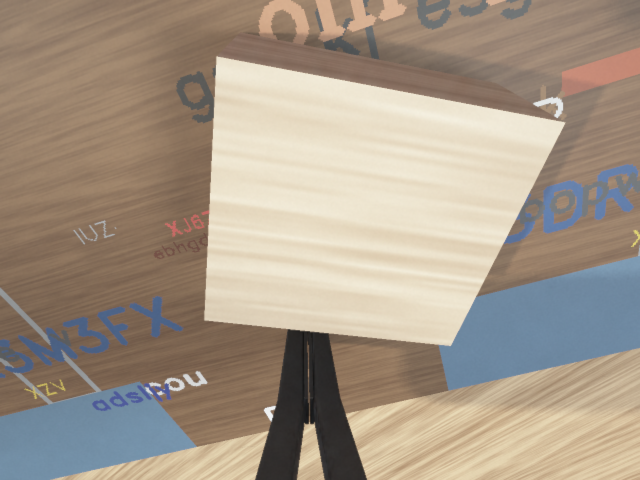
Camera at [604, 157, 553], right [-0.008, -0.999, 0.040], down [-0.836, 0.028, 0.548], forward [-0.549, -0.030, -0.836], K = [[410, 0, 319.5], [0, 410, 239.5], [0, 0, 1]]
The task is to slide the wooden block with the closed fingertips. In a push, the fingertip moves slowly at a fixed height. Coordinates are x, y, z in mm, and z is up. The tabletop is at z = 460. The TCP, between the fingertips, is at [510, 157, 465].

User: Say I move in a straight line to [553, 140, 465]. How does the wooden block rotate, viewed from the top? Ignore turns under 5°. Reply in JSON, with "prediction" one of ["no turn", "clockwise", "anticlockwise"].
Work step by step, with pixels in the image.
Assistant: The push goes from [307, 339] to [374, 217].
In the image, it goes mostly up.
The center of mass is at [352, 199]. Projected to the push's height, it's at [348, 181].
The push's line passes right of the center of mass.
Pushing up, right of the center of mass, turns it counterclockwise.
Answer: {"prediction": "anticlockwise"}

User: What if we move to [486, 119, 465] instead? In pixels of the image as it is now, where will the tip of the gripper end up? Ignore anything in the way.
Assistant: [421, 384]
